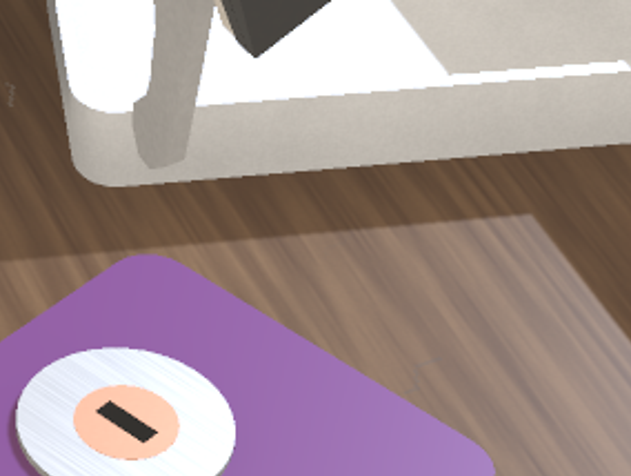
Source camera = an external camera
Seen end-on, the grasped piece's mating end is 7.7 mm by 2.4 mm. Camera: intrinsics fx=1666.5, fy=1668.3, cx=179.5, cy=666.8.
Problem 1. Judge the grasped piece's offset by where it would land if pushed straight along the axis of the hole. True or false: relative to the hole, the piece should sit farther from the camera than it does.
False
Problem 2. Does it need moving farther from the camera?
No.
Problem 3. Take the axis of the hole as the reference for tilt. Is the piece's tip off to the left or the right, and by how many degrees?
The left, 2°
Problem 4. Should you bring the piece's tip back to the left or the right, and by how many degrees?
The right, 2°
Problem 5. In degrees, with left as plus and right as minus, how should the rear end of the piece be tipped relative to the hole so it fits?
+2°
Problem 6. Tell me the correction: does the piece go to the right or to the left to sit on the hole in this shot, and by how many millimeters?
To the right, 0.6 millimeters
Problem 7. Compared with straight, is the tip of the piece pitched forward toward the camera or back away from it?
The tip is pitched back away from the camera.
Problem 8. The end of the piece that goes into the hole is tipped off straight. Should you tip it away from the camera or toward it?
toward
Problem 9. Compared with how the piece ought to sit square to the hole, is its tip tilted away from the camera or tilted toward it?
Away from the camera
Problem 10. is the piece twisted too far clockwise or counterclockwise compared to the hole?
clockwise
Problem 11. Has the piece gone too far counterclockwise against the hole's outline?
No
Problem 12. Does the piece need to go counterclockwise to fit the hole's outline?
Yes
